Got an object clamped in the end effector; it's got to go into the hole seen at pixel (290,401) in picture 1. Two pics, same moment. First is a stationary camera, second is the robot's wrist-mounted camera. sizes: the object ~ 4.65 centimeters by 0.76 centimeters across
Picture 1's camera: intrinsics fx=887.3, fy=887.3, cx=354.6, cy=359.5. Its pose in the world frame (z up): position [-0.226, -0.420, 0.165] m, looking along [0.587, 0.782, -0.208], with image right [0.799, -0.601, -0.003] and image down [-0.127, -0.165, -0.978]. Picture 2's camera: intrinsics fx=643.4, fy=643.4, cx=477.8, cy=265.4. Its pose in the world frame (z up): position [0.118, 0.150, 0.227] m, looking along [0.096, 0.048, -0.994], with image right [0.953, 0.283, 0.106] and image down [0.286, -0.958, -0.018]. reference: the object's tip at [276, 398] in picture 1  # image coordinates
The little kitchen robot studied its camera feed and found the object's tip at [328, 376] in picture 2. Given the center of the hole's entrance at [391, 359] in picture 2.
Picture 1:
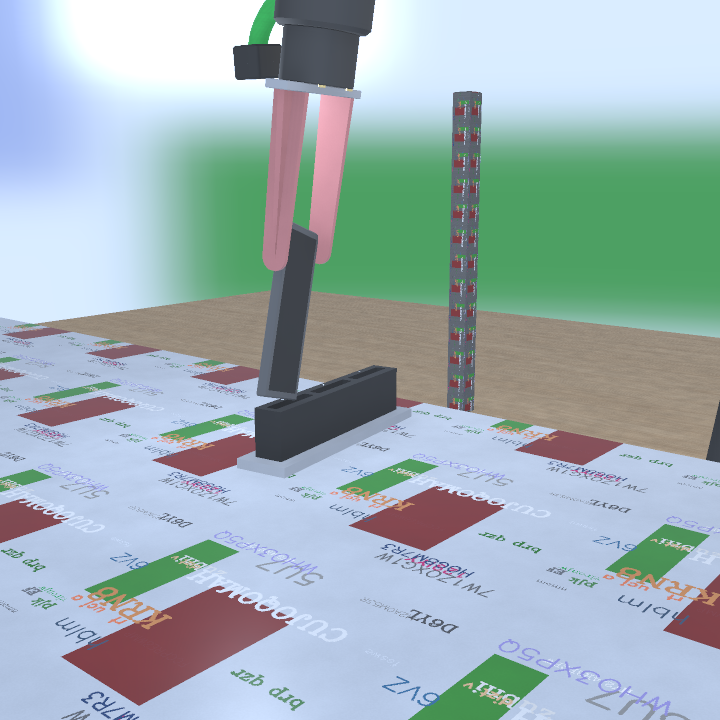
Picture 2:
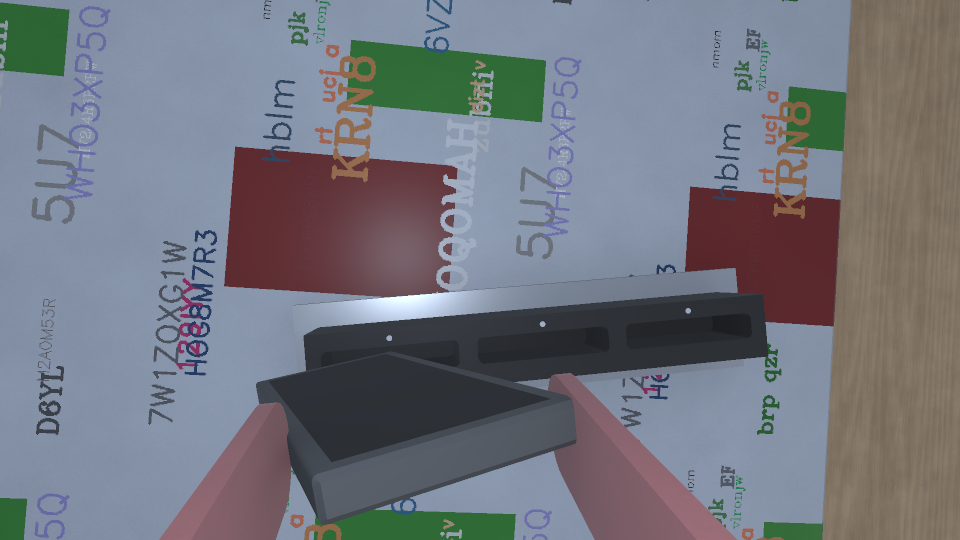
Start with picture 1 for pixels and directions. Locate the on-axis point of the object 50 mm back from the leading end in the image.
[286, 329]
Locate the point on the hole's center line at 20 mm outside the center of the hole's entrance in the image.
[290, 374]
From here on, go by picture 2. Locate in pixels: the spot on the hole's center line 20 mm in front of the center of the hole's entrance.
[389, 367]
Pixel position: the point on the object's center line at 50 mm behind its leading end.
[360, 395]
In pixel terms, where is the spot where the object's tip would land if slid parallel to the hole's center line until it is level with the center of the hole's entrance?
[331, 373]
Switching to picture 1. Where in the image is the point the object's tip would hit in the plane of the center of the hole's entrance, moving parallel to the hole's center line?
[276, 407]
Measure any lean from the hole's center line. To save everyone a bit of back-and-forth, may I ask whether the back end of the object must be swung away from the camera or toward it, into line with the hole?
Toward
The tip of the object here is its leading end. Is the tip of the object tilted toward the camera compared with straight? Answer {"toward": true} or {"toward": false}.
{"toward": true}
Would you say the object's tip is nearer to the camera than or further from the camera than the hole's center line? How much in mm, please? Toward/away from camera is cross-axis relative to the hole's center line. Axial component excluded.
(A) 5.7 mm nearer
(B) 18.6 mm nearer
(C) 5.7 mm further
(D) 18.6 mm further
B
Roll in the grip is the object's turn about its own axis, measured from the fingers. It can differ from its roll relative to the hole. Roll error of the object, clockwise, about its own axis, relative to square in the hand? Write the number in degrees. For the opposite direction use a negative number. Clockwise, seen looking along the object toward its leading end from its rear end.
-5.9
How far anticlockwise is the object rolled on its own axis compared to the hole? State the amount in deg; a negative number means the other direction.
5.8
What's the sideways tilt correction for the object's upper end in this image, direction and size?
Left, 9.1°
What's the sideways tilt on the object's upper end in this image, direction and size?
Right, 9.1°
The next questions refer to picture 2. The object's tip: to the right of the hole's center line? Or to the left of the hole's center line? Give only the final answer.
Left
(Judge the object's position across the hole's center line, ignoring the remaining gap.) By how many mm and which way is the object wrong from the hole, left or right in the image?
20.7 mm left
